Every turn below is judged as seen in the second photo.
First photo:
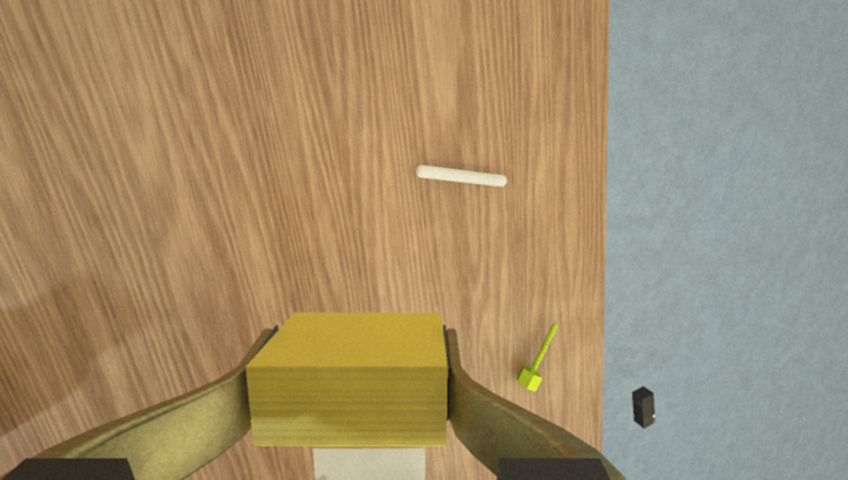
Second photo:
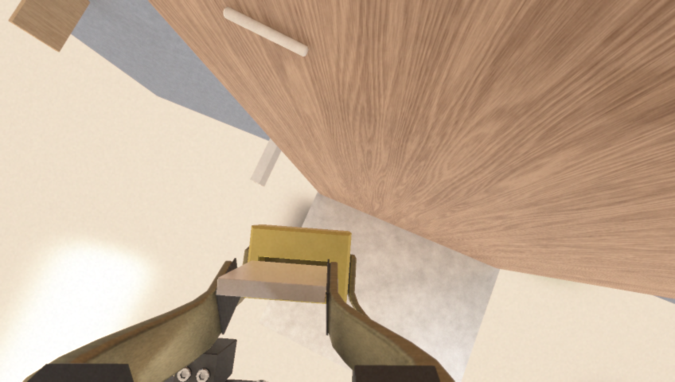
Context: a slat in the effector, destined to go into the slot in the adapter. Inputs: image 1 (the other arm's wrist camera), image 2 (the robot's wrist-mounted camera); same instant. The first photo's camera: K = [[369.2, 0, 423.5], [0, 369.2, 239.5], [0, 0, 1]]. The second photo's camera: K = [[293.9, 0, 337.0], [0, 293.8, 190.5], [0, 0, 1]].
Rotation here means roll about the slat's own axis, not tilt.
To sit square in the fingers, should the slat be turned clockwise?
no

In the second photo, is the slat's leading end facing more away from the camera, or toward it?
away

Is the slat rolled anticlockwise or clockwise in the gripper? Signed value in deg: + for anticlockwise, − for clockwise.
-4
